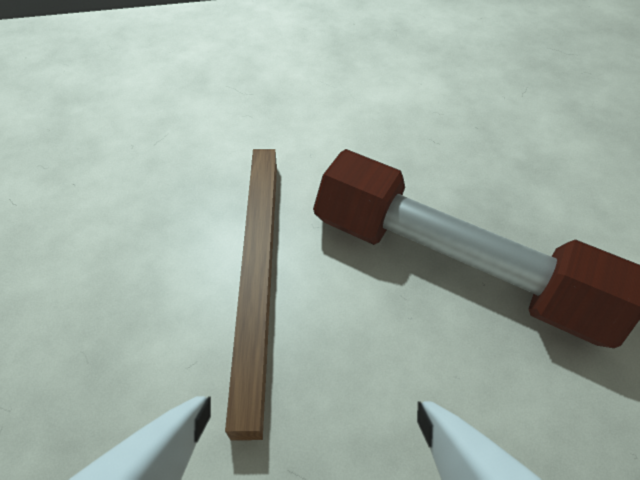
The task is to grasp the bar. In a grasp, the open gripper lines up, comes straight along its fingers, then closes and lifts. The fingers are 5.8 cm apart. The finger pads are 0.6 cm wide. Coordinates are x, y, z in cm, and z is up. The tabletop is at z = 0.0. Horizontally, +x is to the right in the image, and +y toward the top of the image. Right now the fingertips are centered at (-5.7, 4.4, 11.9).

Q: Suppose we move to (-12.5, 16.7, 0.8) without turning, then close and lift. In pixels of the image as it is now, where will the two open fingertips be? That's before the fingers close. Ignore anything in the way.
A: (161, 260) and (253, 262)

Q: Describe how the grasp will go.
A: A finger hits the bar on the way in.
